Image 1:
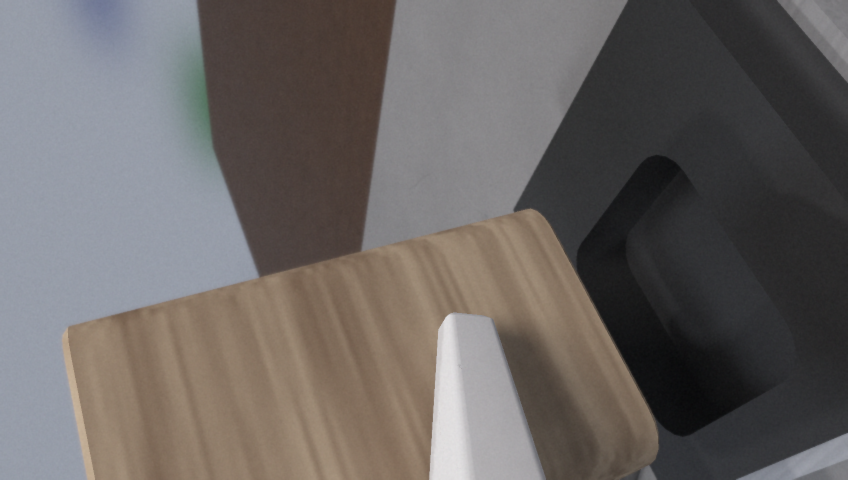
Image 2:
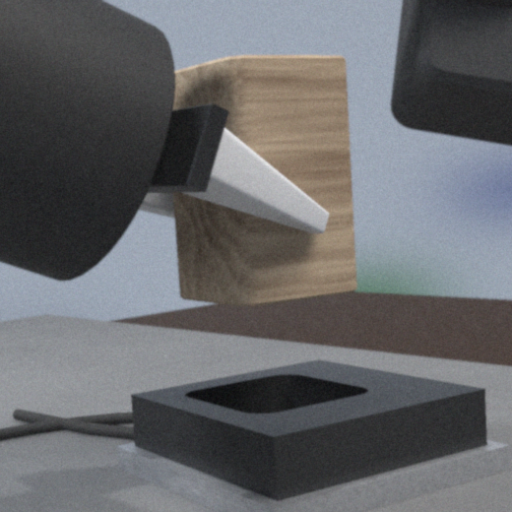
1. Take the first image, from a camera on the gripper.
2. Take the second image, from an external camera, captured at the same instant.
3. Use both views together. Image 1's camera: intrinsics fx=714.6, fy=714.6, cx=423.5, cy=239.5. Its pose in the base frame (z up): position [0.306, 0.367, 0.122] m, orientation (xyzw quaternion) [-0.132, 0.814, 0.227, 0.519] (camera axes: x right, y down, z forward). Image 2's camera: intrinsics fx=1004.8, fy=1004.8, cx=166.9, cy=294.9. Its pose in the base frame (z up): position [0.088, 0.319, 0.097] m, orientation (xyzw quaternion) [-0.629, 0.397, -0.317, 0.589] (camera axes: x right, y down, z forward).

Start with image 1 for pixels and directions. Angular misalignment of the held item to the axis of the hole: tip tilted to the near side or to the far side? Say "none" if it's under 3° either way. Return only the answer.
none

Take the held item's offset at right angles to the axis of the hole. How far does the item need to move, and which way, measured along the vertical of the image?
3.7 mm toward the top

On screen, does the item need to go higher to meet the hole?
Yes

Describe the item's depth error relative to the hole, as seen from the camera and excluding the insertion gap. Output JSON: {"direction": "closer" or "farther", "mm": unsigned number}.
{"direction": "closer", "mm": 7.3}

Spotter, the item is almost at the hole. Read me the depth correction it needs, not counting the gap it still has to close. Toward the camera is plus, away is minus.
-7.3 mm

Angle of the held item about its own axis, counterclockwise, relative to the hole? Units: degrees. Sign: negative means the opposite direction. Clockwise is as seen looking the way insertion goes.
-1
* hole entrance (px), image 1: [665, 302]
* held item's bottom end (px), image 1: [549, 362]
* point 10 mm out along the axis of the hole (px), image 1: [627, 315]
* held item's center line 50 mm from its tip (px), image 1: [278, 457]
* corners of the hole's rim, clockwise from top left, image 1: [660, 136], [814, 364], [670, 446], [567, 261]
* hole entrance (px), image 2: [274, 392]
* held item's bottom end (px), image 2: [266, 295]
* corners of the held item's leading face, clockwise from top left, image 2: [176, 298], [282, 284], [361, 291], [248, 307]
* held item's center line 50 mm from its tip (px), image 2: [257, 140]
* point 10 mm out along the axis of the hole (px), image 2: [273, 363]
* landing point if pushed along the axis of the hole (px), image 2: [272, 397]
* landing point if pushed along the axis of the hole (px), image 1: [694, 311]
